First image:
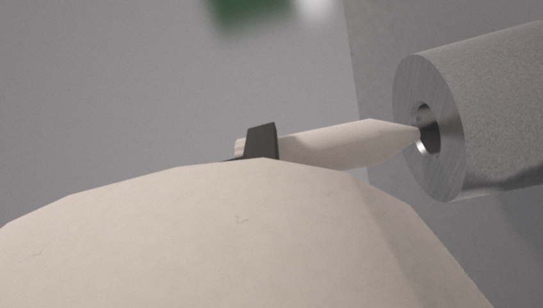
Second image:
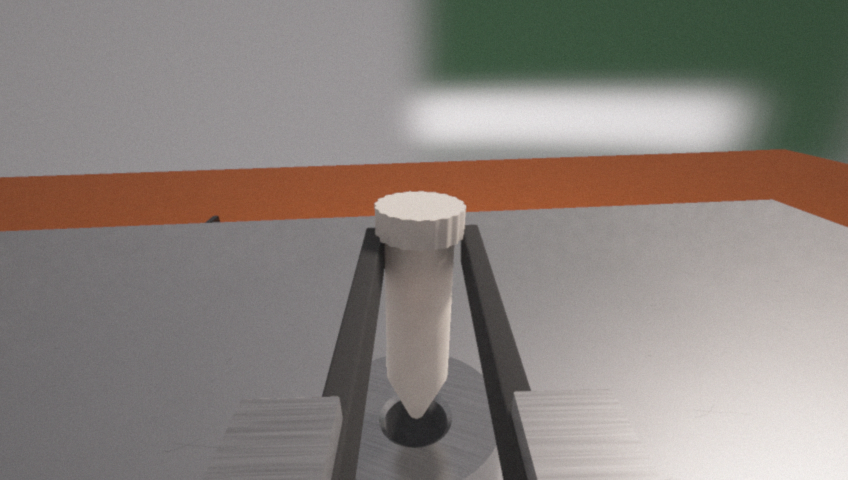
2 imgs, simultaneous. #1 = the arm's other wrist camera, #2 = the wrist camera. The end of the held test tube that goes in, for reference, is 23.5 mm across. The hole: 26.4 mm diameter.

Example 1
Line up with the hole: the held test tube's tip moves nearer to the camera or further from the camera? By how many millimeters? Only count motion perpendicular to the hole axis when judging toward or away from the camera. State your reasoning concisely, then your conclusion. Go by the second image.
The second image: tip at (416, 412), hole at (415, 416)
The first image: tip at (417, 133), hole at (424, 130)
Let g be the gap along the axis, d the offset away from the second image's camera, and s the offset to the right in the second image
s ≈ 0.4 mm
In the second image it looks 1.5 mm out along the axis: 0.68 g + 0.73 d = 1.5
In the first image it looks 3.0 mm out along the axis: 0.93 g + 0.33 d - 0.16 s = 3.0
Solving: g = 3.8 mm, d = -1.5 mm
So: further, 1.5 mm
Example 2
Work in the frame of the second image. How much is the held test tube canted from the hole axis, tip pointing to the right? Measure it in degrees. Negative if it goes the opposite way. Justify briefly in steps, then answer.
Tip at (416, 412)
50 mm back along its center line: (418, 308)
If it were straight, that would be at (412, 308)
The difference has a component of 6.1 px to the right
At about 2.77 px/mm, that's 6.1 / 2.77 = 2.2 mm
Its back end leans asin(2.2 / 50) = 3° that way, so its tip points to the left
So: -3
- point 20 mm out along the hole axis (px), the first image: (382, 140)
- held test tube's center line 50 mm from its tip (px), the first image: (316, 152)
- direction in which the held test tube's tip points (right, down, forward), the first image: [0.97, -0.19, -0.13]
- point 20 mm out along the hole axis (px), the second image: (414, 379)
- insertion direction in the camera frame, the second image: [0.02, 0.92, 0.40]
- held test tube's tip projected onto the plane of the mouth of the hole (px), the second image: (416, 419)
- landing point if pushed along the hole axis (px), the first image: (425, 131)
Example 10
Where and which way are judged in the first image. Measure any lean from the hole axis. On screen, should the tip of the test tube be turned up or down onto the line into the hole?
up
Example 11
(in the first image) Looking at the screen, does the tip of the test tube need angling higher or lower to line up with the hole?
Higher
